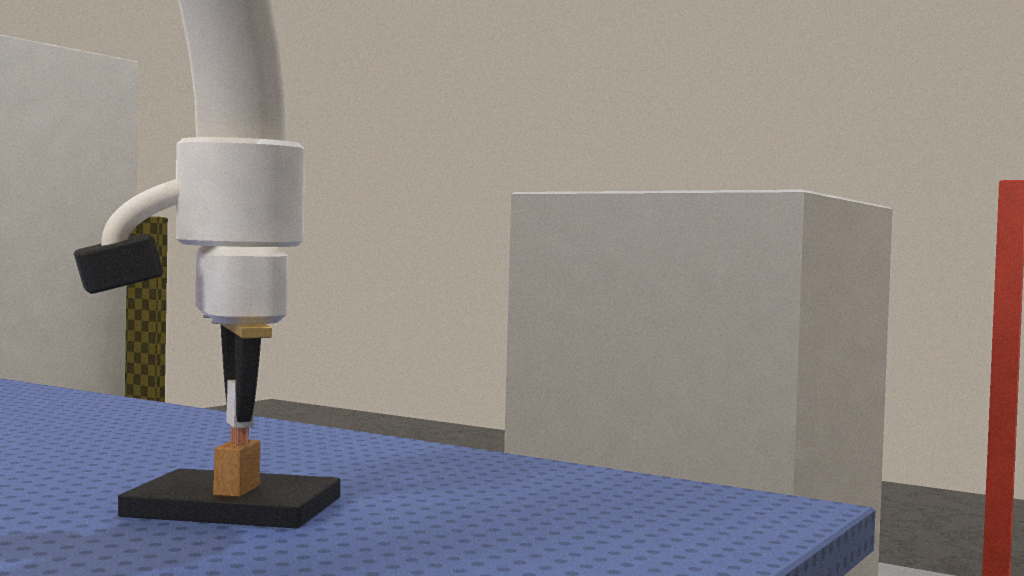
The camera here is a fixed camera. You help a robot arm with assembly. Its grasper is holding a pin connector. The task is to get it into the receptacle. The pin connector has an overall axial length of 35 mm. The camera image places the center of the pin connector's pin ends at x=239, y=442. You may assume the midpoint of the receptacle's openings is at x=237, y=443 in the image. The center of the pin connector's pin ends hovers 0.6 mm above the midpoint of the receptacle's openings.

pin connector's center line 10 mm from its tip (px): x=239, y=425
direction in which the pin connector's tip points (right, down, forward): [-0.03, 1.00, 0.00]
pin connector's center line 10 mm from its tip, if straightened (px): x=239, y=425
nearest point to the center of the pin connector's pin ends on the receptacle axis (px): x=238, y=442
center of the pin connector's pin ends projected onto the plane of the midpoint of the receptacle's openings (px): x=239, y=443

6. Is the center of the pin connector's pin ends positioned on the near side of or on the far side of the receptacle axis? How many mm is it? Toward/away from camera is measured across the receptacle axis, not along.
Unclear from this view: somewhere between 4.0 mm to the near side and 10.0 mm to the far side. I'd look again from closer, or from another side.

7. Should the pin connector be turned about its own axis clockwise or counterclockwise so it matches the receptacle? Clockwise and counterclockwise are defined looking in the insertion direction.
clockwise

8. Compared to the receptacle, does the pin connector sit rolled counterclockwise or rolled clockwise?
counterclockwise

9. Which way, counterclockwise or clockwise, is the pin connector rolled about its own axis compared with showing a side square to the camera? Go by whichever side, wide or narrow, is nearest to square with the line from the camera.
counterclockwise

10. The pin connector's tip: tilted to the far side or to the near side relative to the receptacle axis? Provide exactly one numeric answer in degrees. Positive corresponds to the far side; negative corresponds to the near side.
-2.1
